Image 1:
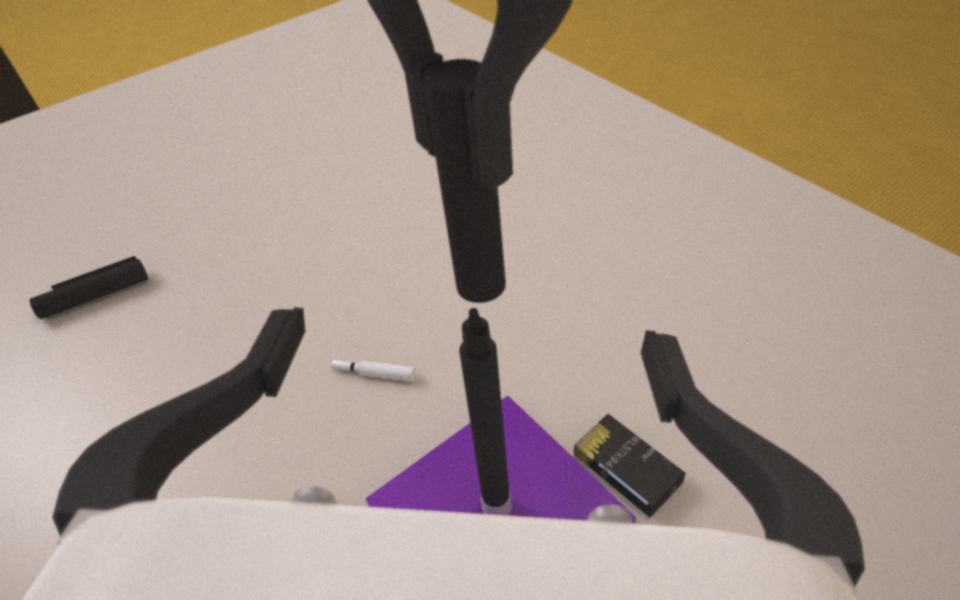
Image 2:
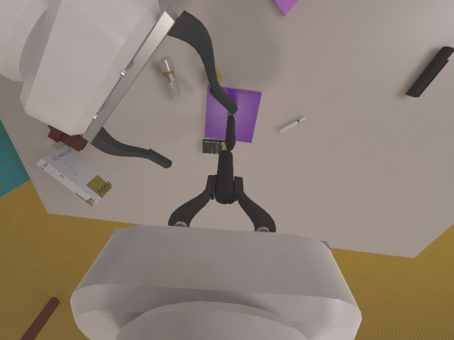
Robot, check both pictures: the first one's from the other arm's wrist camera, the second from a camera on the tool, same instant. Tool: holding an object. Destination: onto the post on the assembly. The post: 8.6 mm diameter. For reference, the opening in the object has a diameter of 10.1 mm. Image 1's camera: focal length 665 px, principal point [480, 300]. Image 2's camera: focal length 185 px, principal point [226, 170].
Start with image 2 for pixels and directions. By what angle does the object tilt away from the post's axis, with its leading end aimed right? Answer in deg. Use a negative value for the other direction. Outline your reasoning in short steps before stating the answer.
Leading end at [225, 155]
50 mm back along its center line: [224, 189]
If it were straight, that would be at [223, 189]
The difference has a component of 1.5 px right
At about 1.46 px/mm, that's 1.5 / 1.46 = 1.0 mm
Its back end leans asin(1.0 / 50) = 1° that way, so its leading end points left
So: -1
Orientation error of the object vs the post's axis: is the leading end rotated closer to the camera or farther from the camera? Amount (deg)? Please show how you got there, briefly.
Leading end at [225, 155]
50 mm back along its center line: [224, 189]
If it were straight, that would be at [223, 189]
The difference has a component of 0.0 px closer to the camera
At about 1.16 px/mm, that's 0.0 / 1.16 = 0.0 mm
Its back end leans asin(0.0 / 50) = 0° that way
So: 0°
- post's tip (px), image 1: [473, 311]
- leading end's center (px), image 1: [481, 285]
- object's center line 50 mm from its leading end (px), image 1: [459, 110]
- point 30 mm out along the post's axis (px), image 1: [463, 226]
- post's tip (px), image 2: [229, 149]
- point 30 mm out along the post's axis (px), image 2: [229, 165]
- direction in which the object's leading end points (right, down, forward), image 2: [0.01, -0.53, 0.85]
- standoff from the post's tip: 11.7 mm
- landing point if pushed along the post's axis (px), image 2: [226, 150]
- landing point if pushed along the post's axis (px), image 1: [484, 316]
